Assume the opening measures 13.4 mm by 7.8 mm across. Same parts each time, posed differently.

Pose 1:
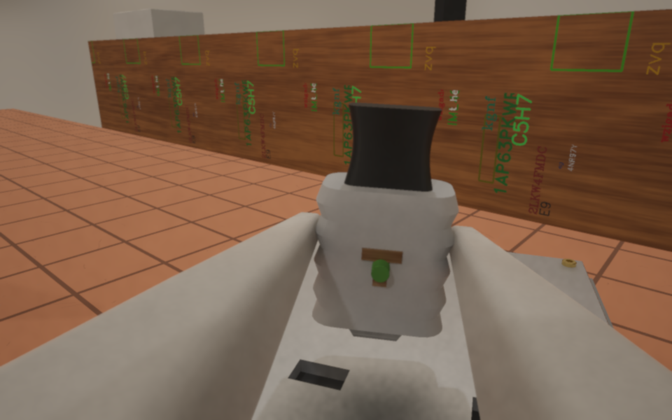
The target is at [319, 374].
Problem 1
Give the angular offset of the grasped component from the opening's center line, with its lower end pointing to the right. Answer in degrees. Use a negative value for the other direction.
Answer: -3
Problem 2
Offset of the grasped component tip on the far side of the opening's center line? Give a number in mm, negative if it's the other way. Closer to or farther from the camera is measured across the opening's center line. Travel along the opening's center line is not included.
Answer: +3
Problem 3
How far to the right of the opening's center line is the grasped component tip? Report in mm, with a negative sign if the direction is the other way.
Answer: +14
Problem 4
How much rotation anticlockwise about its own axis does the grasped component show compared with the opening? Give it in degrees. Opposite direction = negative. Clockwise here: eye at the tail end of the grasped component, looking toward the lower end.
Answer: +11
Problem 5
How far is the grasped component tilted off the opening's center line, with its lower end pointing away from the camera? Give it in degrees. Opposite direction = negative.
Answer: 0
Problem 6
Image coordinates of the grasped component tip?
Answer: [375, 332]

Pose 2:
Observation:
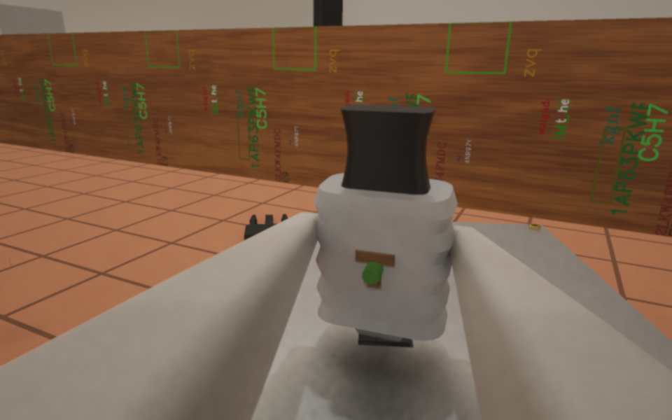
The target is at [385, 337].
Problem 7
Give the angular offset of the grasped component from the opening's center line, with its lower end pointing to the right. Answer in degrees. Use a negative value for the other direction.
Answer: +1
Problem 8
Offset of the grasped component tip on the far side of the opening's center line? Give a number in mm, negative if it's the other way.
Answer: -1
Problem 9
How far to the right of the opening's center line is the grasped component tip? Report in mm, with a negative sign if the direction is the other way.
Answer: -1
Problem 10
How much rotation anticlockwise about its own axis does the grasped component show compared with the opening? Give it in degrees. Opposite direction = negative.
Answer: -15
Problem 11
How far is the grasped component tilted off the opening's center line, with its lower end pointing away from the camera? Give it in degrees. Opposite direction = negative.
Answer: +4
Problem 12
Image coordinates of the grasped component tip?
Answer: [381, 330]

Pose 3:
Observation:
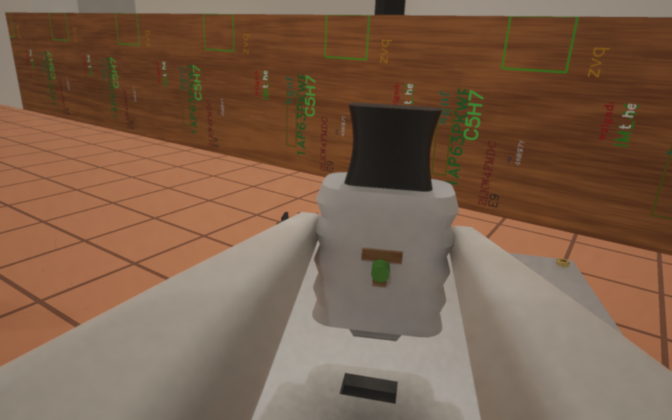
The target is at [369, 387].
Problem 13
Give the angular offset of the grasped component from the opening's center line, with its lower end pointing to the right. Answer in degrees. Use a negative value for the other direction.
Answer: 0
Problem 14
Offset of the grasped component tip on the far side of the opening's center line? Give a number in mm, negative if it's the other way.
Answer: +5
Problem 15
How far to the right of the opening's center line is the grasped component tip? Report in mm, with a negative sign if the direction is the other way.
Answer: 0
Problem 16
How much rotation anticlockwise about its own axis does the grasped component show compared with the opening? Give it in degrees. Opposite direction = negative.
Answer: +3
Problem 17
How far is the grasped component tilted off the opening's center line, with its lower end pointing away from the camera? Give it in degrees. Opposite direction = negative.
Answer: -2
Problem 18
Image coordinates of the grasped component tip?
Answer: [375, 332]

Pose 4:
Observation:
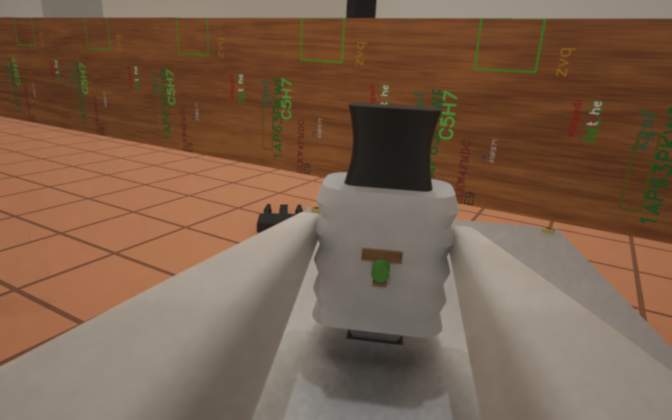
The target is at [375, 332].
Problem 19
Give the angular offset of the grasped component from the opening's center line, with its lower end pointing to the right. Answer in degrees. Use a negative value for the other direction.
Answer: 0
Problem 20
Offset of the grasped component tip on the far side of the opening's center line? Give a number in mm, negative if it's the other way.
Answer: 0
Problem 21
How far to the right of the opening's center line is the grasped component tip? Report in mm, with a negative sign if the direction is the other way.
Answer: 0
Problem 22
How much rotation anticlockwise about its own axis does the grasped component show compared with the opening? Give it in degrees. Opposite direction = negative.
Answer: 0
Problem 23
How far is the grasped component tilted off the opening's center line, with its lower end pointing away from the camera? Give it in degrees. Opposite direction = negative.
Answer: 0
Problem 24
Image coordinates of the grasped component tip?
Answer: [375, 332]

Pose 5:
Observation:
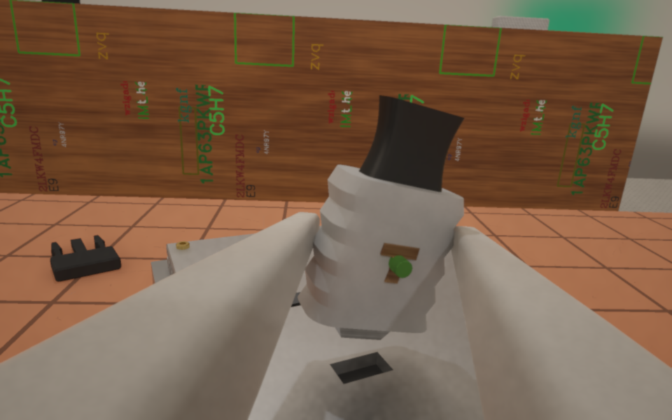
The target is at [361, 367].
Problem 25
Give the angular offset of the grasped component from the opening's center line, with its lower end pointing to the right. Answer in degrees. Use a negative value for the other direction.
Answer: -11
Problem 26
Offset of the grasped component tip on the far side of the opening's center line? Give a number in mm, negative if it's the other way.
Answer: +1
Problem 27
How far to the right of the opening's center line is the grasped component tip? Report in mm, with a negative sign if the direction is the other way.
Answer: -2
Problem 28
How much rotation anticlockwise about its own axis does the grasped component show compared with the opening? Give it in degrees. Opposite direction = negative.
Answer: -7
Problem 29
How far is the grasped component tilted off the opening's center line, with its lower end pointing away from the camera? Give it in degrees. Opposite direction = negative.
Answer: -7
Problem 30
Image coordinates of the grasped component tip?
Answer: [356, 332]
